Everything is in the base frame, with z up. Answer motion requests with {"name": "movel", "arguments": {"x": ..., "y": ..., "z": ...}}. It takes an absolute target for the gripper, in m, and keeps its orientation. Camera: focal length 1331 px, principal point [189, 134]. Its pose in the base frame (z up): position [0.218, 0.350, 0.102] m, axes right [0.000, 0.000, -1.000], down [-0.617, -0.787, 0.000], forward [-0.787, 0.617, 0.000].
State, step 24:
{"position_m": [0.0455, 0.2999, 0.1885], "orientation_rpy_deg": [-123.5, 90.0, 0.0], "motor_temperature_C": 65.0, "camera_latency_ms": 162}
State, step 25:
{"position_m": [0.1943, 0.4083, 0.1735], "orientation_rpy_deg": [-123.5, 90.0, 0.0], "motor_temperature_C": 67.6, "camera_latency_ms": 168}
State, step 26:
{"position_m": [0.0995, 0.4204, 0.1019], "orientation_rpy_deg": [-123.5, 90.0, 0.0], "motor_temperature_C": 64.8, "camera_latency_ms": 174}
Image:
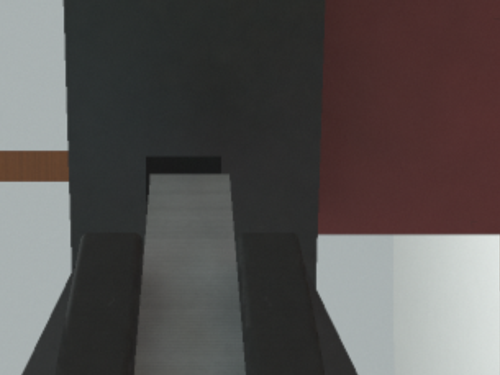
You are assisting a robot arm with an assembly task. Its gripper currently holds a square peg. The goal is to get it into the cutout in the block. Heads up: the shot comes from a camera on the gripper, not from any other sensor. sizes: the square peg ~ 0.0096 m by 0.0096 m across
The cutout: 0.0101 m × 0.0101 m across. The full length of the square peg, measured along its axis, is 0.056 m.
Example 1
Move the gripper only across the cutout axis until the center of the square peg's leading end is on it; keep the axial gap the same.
{"name": "movel", "arguments": {"x": 0.0967, "y": 0.4186, "z": 0.1027}}
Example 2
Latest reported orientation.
[-123.5, 90.0, 0.0]
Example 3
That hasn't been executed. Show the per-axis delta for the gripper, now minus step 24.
[0.0540, 0.1205, -0.0866]
